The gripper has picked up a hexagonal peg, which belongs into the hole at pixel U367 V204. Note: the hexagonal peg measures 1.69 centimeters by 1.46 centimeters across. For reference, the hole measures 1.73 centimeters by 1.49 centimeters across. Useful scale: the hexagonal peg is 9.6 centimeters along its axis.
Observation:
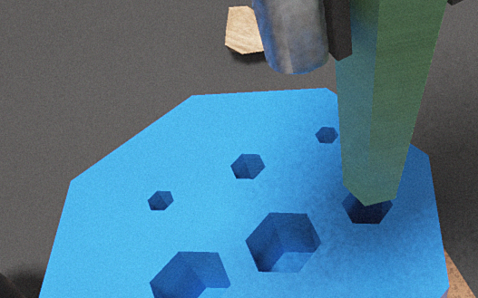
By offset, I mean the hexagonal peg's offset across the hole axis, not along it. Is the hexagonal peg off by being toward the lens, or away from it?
Toward the lens, 10.4 mm.
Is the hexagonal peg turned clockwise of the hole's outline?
No.
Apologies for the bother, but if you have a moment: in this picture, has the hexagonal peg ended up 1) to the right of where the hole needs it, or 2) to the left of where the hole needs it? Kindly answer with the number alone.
1
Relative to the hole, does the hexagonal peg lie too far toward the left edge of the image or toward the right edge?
It lies too far toward the right edge.
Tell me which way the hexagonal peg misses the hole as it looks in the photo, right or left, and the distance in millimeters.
Right, 2.3 millimeters
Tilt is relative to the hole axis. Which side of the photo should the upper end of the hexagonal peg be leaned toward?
The left.
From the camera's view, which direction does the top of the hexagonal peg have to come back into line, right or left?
Left
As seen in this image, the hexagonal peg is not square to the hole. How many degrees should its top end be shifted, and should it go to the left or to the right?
3 degrees, to the left
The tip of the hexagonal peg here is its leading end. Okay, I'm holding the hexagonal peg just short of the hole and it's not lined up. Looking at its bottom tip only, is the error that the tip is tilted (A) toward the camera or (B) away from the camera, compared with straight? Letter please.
B
